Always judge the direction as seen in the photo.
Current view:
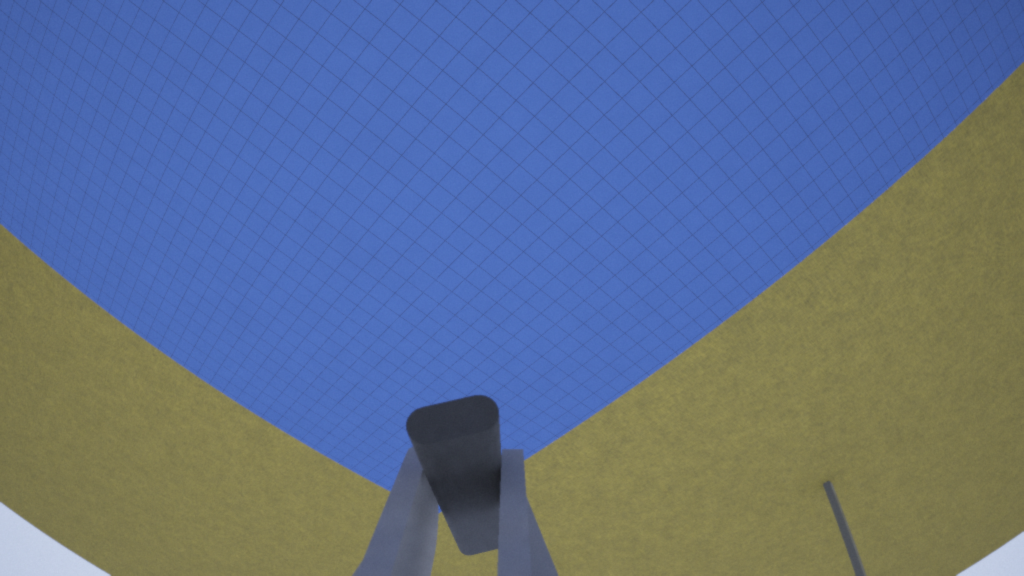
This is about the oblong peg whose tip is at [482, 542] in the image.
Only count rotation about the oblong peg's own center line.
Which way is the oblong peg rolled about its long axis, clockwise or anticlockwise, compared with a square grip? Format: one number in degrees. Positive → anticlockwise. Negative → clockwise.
15

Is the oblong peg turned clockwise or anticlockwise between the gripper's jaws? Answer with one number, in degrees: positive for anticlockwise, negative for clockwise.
15
